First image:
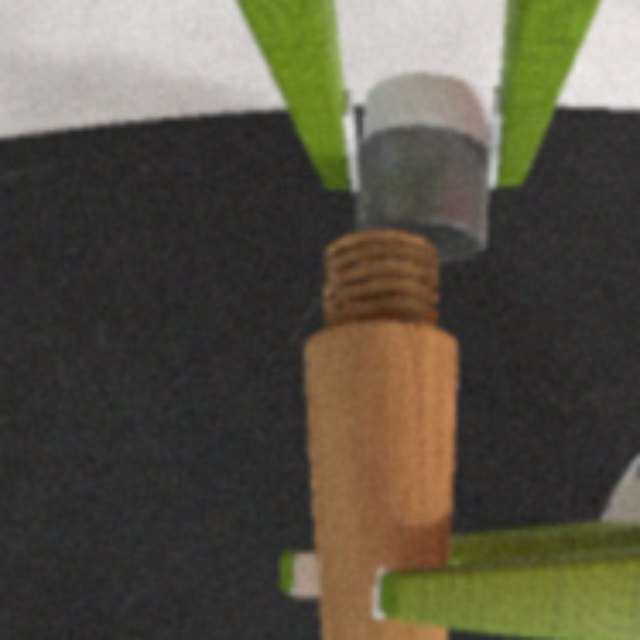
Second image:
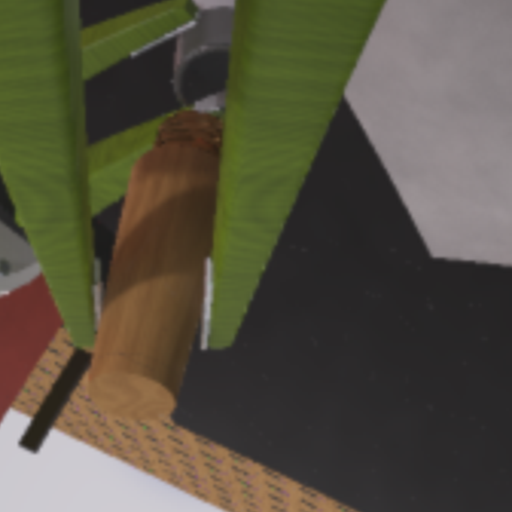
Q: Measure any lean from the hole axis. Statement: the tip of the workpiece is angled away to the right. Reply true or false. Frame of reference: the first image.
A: false
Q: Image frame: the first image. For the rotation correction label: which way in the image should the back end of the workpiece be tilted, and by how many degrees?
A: Left, 4°
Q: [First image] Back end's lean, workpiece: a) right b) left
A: a
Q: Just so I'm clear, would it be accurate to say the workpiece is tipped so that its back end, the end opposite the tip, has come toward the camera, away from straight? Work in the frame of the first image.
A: Yes
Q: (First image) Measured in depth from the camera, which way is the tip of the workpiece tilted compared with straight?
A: Away from the camera
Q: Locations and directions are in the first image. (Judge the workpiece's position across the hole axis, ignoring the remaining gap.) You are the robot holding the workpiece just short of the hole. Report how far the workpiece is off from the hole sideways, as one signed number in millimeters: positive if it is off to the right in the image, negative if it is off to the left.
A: -5.3 mm
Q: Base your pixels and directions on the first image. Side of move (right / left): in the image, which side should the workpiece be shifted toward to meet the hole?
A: Right
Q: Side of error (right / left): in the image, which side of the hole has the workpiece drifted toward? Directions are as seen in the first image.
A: Left
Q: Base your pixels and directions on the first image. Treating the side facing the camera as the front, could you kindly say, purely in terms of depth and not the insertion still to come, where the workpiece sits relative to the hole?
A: In front of it
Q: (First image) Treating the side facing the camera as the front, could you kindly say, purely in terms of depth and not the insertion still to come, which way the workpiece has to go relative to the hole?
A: Toward the back
